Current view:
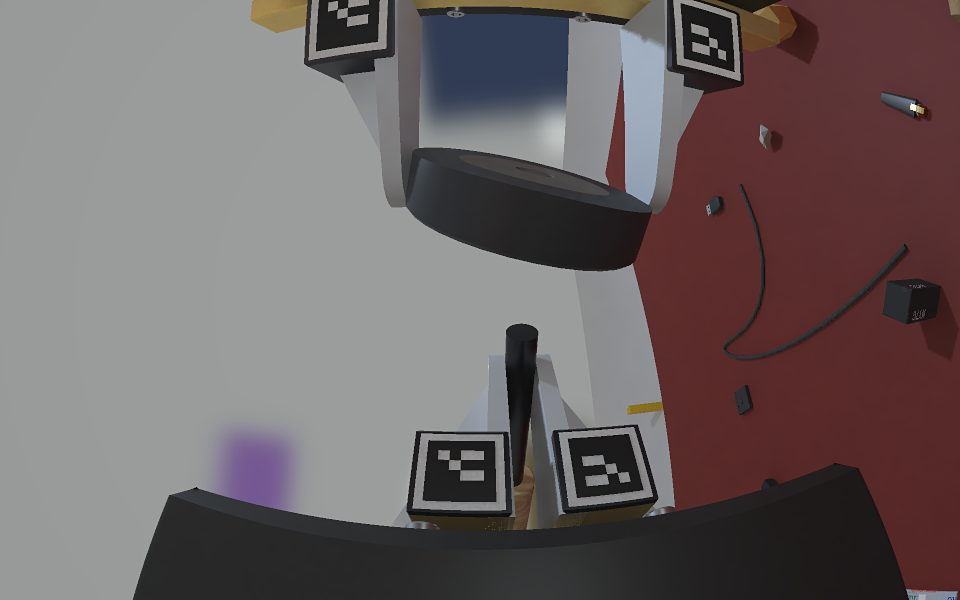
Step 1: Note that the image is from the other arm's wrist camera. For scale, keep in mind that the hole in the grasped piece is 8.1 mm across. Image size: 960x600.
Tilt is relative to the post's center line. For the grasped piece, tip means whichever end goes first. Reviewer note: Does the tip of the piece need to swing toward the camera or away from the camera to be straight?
The tip needs to swing 2° away from the camera.
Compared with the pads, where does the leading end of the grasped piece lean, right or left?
Left
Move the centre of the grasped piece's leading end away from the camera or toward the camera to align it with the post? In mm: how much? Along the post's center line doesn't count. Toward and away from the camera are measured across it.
Toward, 5.5 mm
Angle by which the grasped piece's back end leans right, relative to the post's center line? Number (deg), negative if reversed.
12
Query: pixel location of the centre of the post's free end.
(522, 332)
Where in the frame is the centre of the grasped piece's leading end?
(522, 222)
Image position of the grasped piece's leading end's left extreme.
(410, 198)
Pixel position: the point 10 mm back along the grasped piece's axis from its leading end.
(533, 176)
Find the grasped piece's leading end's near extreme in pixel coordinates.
(521, 262)
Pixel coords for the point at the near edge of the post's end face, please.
(521, 341)
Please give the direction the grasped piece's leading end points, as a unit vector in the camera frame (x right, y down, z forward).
[-0.19, 0.87, 0.45]
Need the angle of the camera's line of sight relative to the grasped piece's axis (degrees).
76°
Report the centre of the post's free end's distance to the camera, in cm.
8.5 cm
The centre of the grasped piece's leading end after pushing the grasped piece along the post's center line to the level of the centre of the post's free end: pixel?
(518, 319)
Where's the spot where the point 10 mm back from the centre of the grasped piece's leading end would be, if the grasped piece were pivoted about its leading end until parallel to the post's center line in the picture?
(524, 175)
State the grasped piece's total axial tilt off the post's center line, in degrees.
12°
